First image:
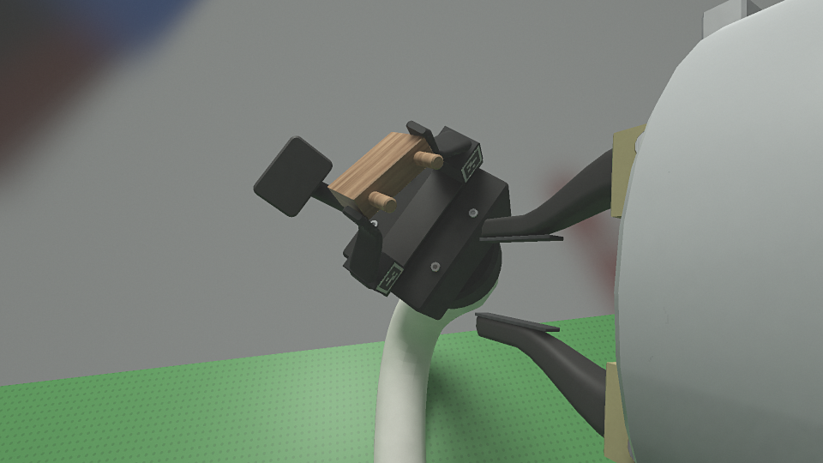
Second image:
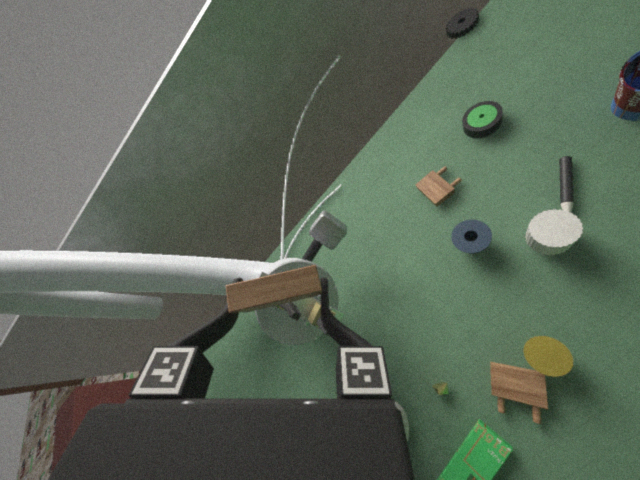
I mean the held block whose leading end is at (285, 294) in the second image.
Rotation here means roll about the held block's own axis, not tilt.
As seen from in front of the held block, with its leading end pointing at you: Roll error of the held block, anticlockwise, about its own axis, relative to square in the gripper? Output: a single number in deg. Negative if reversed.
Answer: -13
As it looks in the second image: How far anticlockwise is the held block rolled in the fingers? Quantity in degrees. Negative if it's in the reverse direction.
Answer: +13
